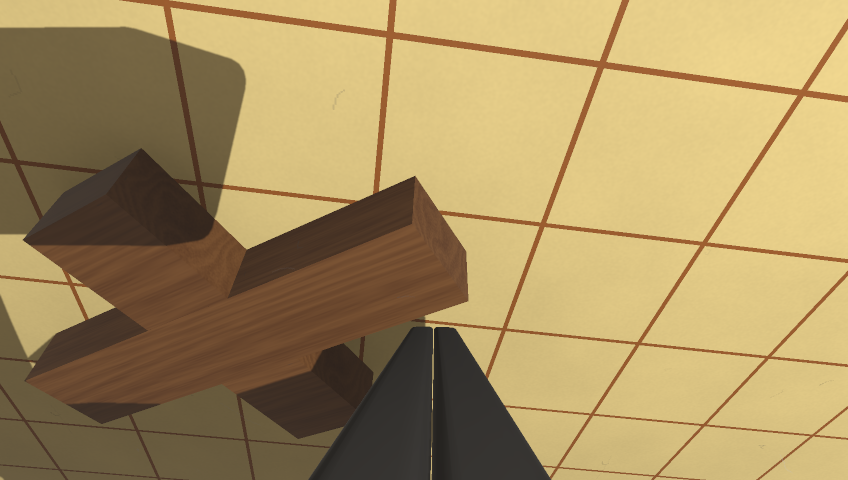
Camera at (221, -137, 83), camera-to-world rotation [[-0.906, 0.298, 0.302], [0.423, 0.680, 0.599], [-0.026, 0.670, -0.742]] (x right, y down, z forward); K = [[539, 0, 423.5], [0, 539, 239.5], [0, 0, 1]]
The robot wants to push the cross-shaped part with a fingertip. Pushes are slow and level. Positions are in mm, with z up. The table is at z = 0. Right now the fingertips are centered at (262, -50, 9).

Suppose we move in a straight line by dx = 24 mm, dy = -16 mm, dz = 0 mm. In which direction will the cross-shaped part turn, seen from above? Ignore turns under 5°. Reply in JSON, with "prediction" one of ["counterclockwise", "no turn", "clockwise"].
{"prediction": "counterclockwise"}
